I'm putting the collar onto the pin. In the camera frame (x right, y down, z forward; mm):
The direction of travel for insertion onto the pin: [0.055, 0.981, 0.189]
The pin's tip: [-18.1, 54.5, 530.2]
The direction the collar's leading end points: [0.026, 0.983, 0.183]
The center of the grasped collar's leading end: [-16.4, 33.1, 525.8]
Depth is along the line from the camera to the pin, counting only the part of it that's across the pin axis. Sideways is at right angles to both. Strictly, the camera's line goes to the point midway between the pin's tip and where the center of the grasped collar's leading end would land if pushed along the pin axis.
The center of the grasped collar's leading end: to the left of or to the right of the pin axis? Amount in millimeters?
Right, 3.0 mm

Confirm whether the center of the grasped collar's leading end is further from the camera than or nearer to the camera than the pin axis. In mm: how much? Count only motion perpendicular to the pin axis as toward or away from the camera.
Nearer, 0.4 mm

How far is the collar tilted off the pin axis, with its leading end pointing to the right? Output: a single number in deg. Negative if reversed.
-1.7
